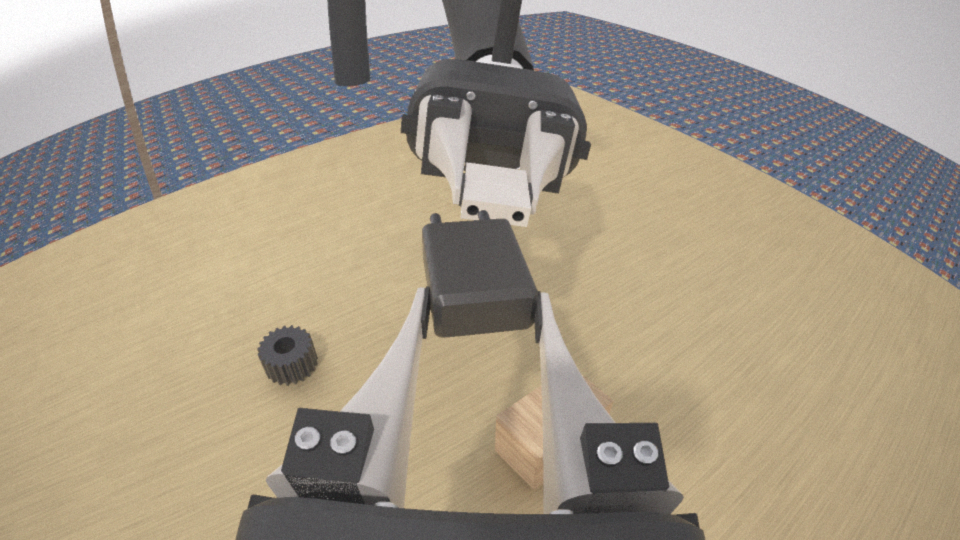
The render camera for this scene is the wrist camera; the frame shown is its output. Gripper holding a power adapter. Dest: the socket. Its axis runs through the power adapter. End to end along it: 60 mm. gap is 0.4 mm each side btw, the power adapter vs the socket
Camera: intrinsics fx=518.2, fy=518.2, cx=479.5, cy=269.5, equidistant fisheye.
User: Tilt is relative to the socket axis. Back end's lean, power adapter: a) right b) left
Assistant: a

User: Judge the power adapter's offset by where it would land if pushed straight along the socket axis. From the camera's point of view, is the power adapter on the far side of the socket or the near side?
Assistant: The near side

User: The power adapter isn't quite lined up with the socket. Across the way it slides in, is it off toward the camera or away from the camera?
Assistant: toward

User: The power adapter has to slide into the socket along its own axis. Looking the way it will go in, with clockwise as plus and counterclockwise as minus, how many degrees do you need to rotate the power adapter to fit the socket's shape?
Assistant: +6°

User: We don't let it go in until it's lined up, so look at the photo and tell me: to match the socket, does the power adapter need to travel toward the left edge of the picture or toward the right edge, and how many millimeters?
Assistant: Toward the right edge, 14.7 mm
